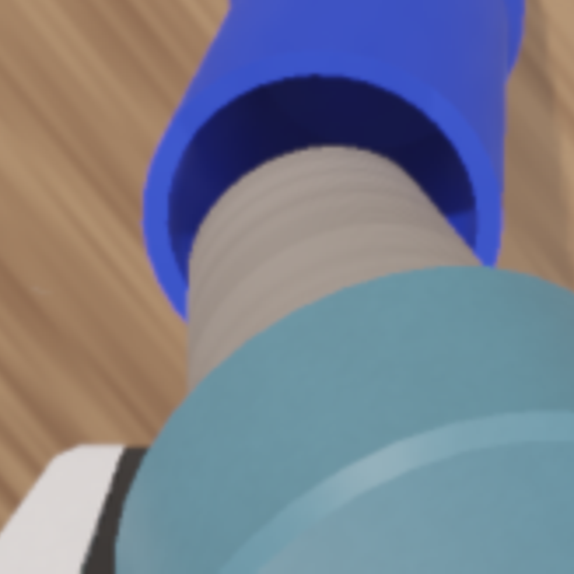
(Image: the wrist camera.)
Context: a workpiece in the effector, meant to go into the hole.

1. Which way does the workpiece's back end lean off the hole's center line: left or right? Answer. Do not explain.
right
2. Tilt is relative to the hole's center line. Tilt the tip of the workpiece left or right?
Right
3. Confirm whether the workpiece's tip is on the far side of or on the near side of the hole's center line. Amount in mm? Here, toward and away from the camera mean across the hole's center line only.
0.2 mm to the far side
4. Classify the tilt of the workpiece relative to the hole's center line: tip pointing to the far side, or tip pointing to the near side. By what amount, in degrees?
2° to the near side
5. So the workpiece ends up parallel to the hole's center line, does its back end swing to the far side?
no
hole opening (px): (322,220)
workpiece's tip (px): (313,257)
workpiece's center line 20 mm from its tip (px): (375,435)
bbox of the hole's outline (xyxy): [167, 74, 477, 362]
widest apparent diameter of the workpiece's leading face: 255 px
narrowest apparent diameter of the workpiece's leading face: 202 px
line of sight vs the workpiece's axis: 37°
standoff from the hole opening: 5.5 mm
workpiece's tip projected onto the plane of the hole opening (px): (322,222)
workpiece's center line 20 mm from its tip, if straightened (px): (271,415)
